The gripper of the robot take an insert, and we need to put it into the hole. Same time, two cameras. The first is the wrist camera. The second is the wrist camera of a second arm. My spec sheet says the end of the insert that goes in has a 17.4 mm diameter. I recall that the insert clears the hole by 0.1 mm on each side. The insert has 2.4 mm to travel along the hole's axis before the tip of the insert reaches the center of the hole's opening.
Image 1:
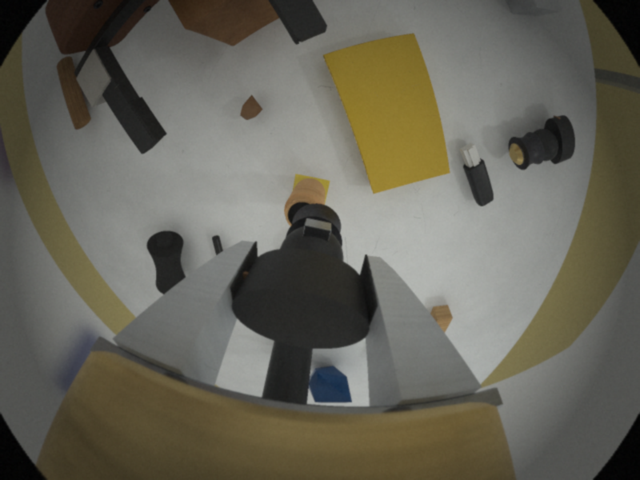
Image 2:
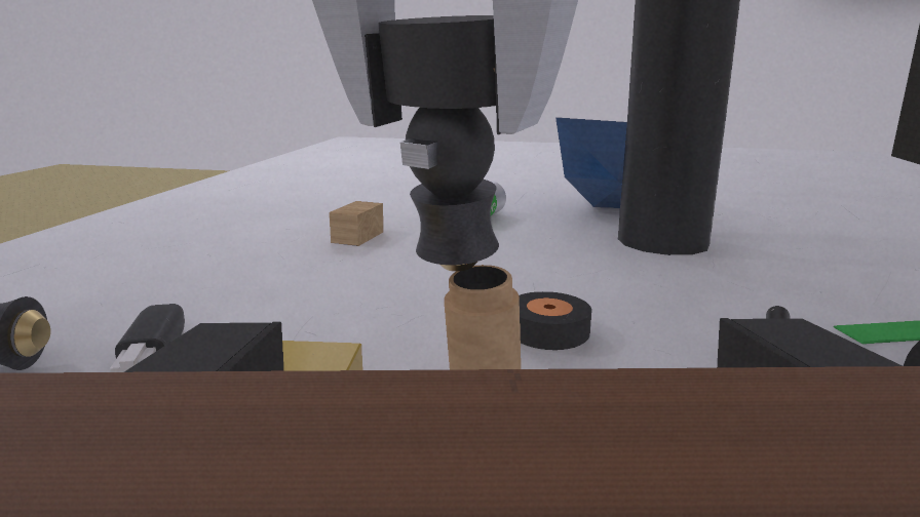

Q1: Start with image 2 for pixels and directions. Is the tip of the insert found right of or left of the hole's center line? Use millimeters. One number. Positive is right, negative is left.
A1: -6.8

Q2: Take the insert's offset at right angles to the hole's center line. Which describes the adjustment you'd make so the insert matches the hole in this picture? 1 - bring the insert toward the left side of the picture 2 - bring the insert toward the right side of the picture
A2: 2

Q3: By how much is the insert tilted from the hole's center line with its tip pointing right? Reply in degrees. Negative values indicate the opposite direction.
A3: +0.2

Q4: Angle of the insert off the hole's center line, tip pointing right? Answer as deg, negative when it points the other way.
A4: +0.2

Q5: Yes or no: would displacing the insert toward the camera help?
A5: Yes
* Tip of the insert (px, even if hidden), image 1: [317, 222]
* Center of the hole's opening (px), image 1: [302, 215]
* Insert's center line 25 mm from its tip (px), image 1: [313, 242]
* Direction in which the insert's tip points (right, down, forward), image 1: [0.06, -0.45, 0.89]
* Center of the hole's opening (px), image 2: [480, 277]
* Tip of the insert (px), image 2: [458, 263]
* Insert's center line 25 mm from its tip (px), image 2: [453, 192]
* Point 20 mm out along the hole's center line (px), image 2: [476, 219]
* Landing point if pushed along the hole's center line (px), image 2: [459, 270]
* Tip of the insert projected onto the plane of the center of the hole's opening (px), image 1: [317, 220]

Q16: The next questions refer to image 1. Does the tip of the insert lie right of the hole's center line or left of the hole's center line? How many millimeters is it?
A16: 9.4 mm right

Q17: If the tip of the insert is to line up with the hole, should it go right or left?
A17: Left

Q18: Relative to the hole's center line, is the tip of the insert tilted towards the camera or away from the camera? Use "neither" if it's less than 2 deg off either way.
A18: neither

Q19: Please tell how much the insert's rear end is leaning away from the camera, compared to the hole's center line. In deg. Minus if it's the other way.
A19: -1.3
